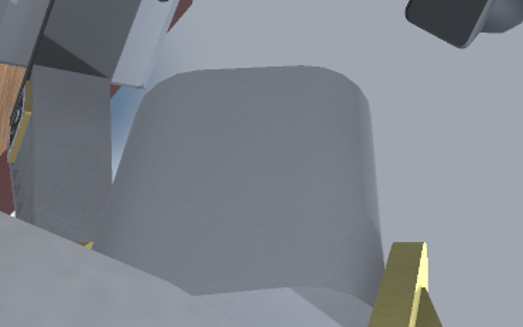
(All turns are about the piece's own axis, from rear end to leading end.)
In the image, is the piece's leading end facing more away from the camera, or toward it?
away
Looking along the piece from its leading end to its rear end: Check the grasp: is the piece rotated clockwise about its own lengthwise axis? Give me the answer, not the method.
no
